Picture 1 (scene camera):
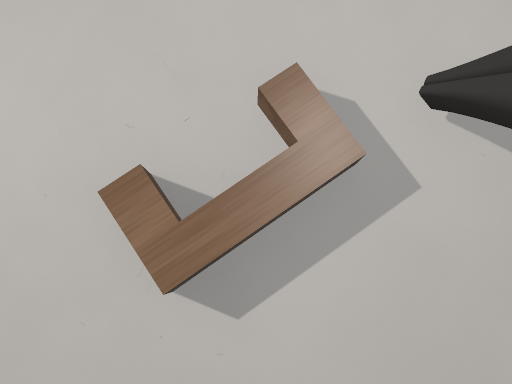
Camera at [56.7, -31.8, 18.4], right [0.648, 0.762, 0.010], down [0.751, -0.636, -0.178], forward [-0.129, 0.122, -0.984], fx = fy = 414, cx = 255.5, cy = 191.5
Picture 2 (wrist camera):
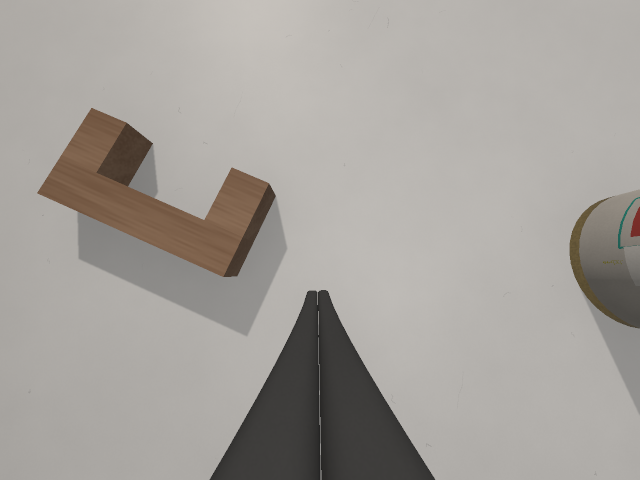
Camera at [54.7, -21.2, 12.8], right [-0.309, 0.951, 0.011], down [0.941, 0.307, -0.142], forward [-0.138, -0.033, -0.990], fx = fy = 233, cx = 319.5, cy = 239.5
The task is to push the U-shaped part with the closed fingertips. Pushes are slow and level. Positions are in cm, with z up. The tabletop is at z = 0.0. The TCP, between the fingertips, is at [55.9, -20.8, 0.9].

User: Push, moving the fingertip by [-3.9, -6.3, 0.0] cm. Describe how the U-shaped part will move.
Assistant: It slides, and turns counterclockwise by about 15° (seen from above).

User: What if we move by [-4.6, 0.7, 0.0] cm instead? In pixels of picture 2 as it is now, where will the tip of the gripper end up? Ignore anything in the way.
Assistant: [357, 217]

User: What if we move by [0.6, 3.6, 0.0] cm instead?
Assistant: [383, 334]

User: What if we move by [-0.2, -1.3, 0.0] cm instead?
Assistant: [294, 286]
